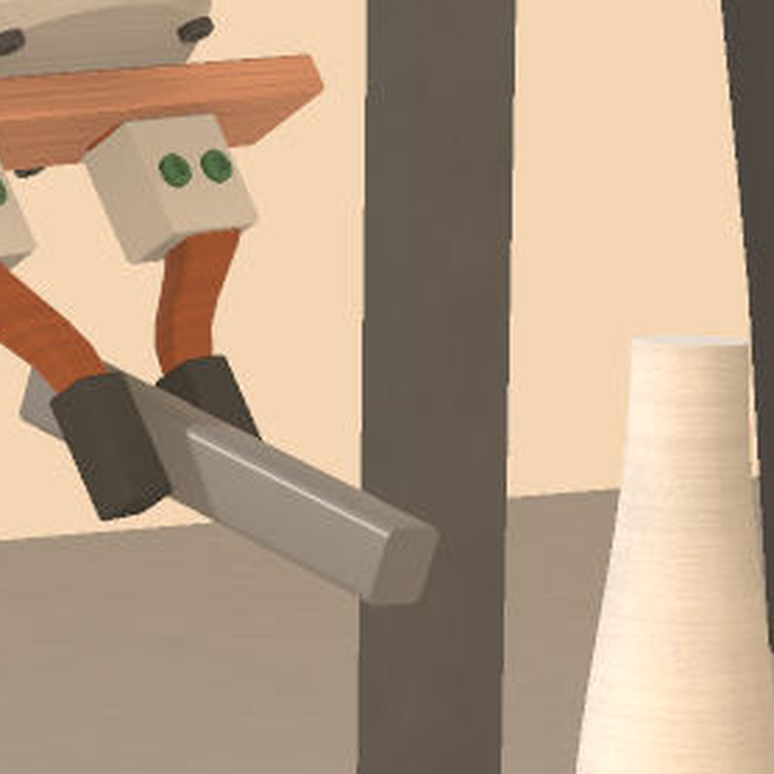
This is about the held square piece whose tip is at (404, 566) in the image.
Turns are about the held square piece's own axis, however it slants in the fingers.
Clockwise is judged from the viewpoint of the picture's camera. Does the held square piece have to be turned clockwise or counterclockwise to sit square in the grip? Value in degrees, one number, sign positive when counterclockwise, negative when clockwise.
+8.2
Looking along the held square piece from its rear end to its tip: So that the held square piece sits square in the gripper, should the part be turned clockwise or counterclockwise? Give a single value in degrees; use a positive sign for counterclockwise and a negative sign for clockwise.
-8.2
